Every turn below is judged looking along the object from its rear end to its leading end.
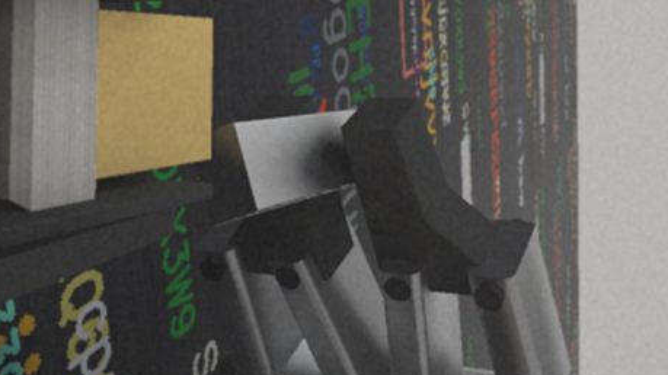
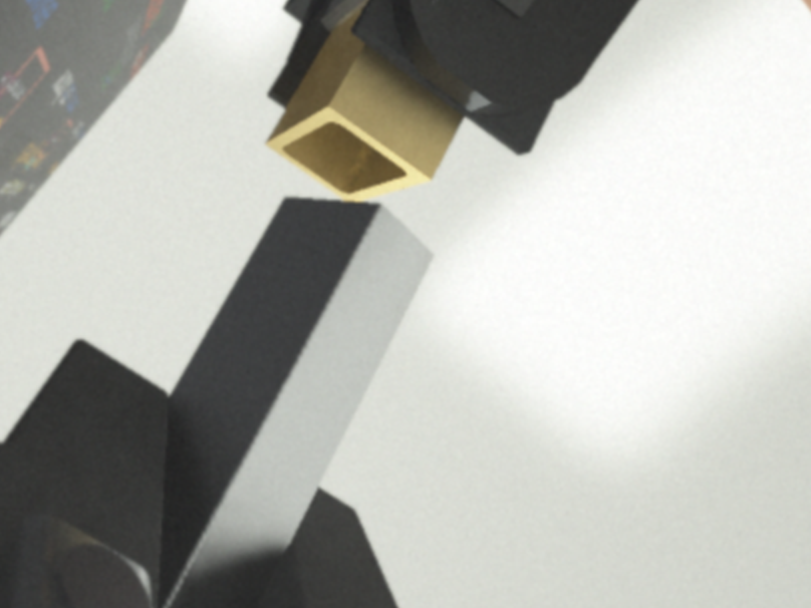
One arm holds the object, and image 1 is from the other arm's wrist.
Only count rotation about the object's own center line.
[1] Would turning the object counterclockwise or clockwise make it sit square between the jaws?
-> Counterclockwise
